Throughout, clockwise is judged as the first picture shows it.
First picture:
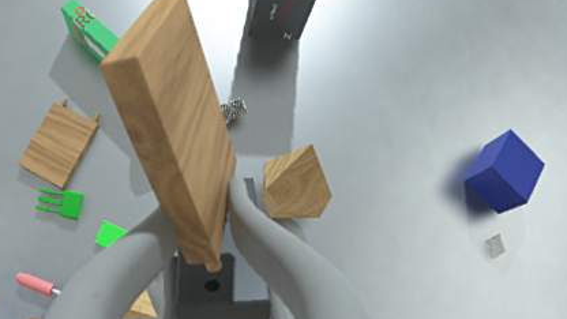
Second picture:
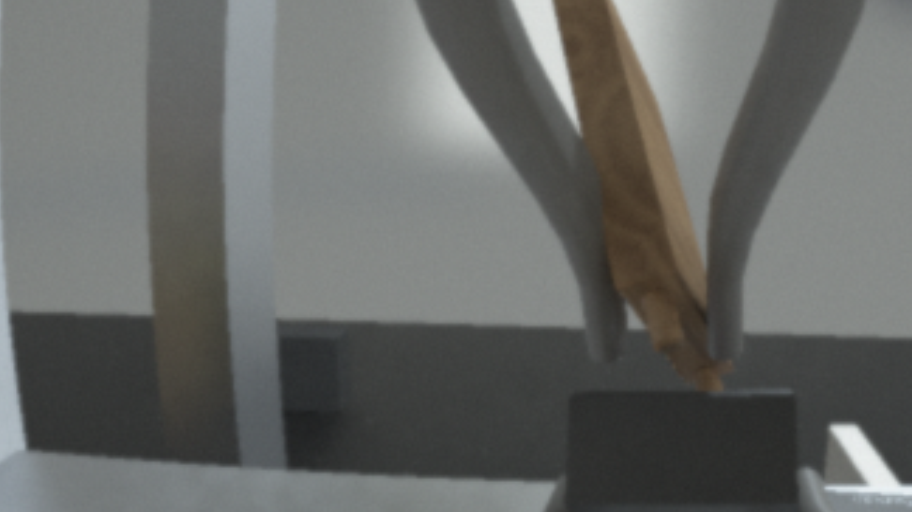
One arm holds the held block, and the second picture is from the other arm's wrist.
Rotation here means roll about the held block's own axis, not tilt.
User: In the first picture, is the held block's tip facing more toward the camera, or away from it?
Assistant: Away

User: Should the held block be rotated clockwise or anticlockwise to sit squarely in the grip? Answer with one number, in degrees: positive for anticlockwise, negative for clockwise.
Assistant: 10.2

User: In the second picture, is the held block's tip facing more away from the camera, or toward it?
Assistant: Toward
